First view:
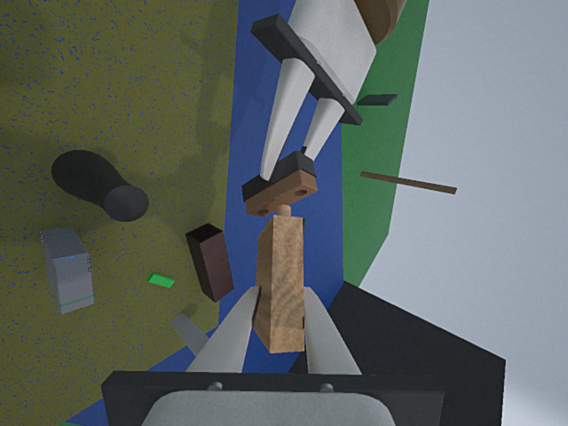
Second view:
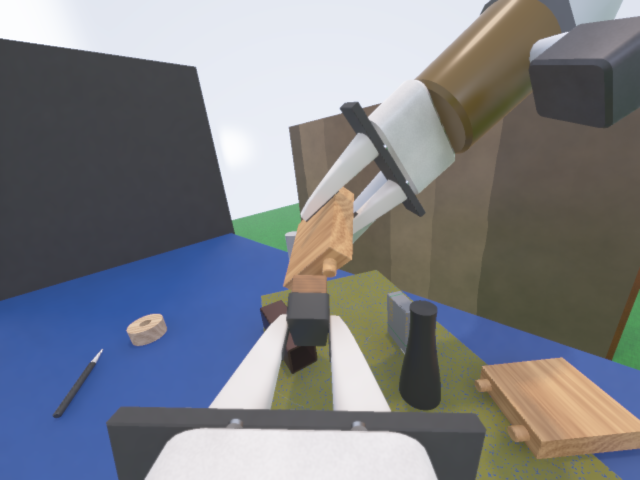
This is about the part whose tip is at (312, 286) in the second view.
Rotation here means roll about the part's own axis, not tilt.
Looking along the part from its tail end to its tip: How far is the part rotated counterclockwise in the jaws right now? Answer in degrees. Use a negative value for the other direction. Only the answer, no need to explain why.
-16
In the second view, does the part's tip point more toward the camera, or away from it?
Toward
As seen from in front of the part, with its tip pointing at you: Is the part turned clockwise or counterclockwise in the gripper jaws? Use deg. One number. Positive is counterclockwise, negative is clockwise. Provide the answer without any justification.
16
